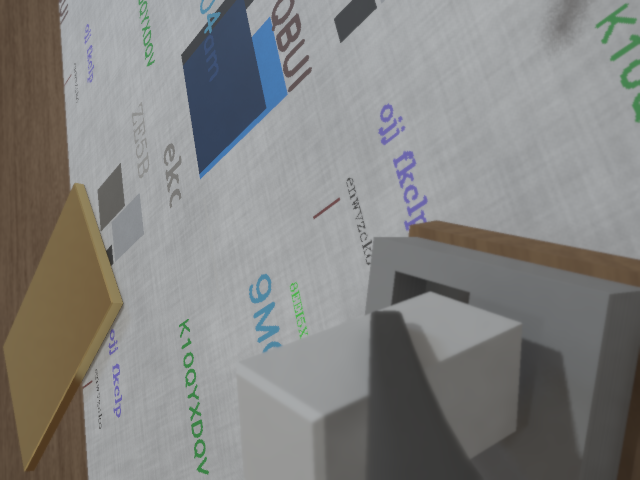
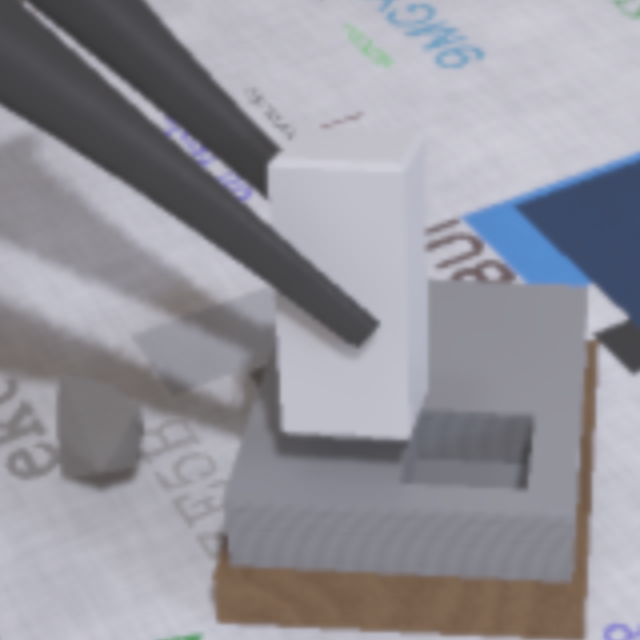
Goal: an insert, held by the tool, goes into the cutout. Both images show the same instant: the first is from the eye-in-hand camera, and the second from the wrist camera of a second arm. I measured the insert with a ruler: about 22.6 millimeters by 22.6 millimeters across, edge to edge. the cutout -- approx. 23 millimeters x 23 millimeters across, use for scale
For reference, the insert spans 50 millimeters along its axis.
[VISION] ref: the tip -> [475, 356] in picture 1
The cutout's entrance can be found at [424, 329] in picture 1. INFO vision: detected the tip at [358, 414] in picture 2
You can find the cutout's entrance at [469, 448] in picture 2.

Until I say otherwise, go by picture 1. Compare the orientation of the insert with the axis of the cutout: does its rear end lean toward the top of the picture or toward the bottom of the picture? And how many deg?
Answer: 11° down
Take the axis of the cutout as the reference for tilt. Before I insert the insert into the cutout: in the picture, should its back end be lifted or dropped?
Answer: Lifted
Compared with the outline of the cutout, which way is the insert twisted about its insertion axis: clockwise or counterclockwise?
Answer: It's twisted clockwise.
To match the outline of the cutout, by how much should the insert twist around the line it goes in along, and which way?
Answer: Anticlockwise, 2°.
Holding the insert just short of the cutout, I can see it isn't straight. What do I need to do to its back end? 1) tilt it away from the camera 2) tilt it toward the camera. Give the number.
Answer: 2
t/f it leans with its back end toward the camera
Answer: false
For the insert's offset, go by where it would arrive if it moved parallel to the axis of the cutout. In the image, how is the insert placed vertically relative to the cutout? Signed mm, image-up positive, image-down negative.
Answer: -7.5 mm
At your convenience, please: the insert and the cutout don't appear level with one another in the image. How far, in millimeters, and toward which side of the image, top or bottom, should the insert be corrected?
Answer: Toward the top, 7.5 mm
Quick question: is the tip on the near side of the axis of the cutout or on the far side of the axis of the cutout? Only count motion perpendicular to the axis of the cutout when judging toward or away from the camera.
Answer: near side
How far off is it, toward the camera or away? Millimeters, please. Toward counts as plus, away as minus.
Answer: +18.8 mm
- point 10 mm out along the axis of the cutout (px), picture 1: [394, 333]
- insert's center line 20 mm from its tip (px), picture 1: [406, 389]
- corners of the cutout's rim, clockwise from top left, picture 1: [395, 270], [470, 292], [456, 393], [384, 361]
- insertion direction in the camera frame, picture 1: [0.78, -0.01, 0.63]
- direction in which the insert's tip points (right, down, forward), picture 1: [0.77, -0.20, 0.60]
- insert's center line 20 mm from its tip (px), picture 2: [354, 311]
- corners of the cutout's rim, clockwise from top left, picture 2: [414, 409], [534, 414], [527, 489], [399, 483]
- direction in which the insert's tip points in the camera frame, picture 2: [-0.03, 0.89, 0.45]
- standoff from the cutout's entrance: 7.0 mm
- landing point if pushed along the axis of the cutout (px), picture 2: [360, 444]
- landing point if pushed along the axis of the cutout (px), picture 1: [496, 352]
